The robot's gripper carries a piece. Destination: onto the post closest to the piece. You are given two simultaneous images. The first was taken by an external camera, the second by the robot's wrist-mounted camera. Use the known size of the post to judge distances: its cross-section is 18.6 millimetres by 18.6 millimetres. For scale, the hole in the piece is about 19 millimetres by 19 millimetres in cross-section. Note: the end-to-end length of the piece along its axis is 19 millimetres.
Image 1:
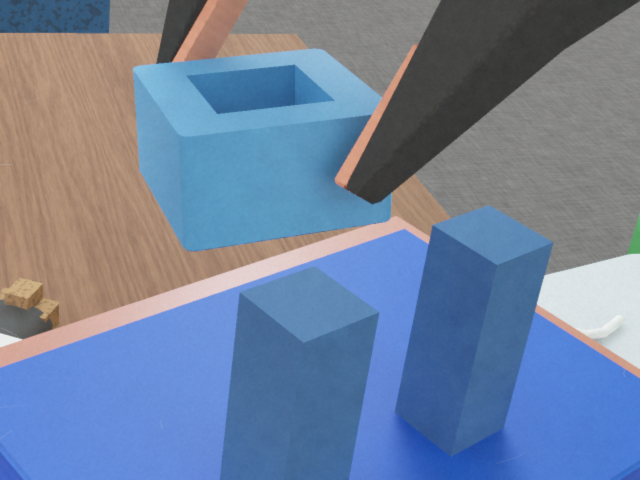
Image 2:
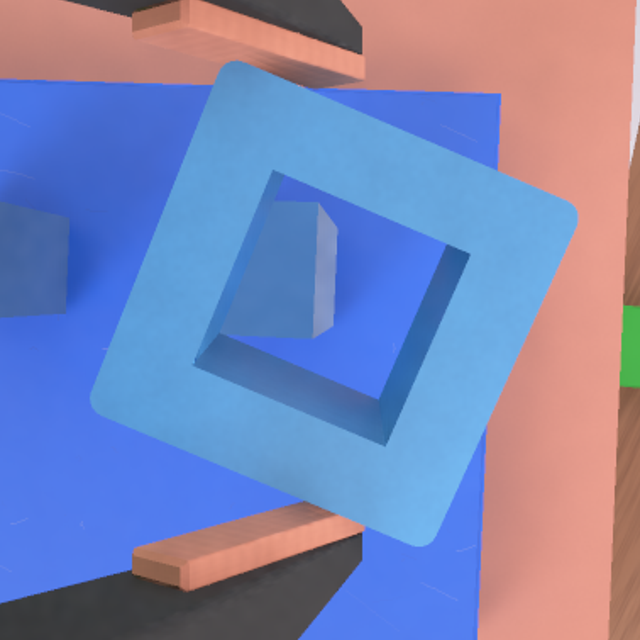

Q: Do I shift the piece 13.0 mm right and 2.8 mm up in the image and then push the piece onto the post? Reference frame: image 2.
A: Not yet. That move goes the wrong way. Tilt the piece's rear end 2 deg left and 7 deg up in the image, pivoting on its leading end. Roll it 21 deg counterclockwise, as seen from its rear end. Shift the piece 13.0 mm left and 2.8 mm up in the image. Then slide it straight on.
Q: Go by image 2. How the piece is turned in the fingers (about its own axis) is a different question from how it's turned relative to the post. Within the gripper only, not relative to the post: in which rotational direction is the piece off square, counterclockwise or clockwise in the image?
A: Clockwise
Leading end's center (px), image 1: (259, 194)
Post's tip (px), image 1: (309, 302)
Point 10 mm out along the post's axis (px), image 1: (316, 256)
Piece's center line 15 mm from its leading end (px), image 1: (258, 109)
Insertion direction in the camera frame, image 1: [-0.12, 0.86, 0.50]
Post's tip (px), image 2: (247, 267)
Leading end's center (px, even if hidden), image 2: (332, 287)
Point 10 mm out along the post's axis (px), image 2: (236, 265)
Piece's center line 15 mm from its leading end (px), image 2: (330, 305)
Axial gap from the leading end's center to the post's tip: 25.1 mm
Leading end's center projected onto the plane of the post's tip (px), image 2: (343, 288)
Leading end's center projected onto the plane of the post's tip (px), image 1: (246, 316)
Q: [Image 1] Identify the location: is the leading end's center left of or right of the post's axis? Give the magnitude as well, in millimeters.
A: Left, 11.1 mm
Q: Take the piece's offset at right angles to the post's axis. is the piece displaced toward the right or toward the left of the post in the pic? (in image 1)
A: toward the left
